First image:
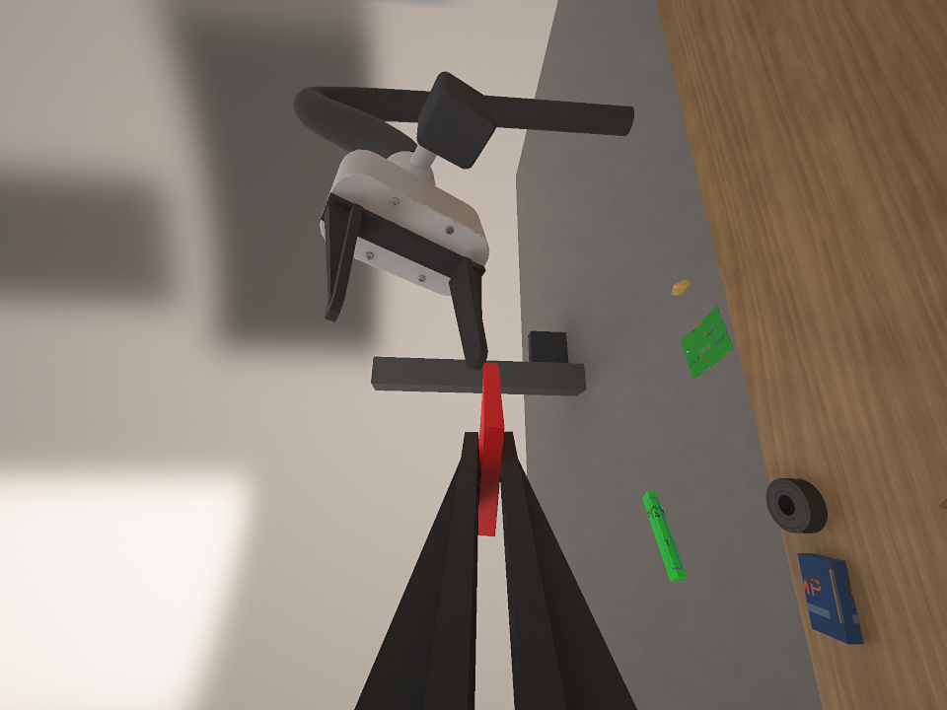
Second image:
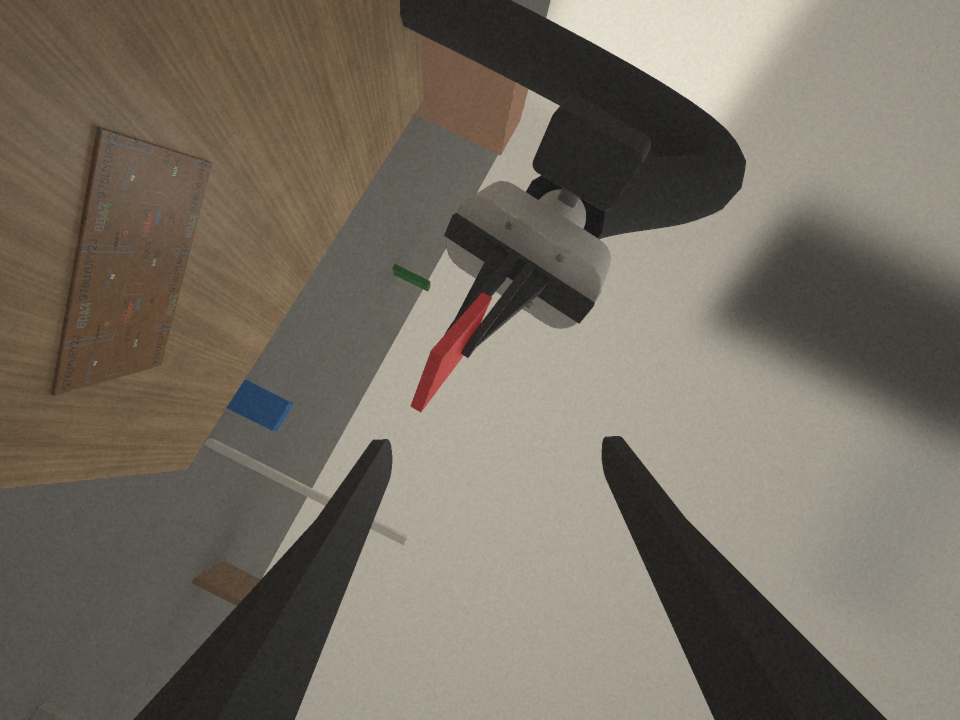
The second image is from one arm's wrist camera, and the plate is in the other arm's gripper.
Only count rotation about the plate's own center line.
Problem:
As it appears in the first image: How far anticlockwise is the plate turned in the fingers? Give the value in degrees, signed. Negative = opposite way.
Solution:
-5
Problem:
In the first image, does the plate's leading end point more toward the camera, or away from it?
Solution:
Away
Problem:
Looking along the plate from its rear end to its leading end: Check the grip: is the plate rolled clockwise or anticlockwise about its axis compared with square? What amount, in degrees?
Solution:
5 deg clockwise
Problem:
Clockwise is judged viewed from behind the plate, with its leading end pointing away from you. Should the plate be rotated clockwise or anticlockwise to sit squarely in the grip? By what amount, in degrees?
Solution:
5 deg anticlockwise
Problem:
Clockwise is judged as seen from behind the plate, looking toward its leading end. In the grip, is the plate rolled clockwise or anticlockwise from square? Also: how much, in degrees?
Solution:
5 deg clockwise
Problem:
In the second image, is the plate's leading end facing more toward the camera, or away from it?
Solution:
Toward
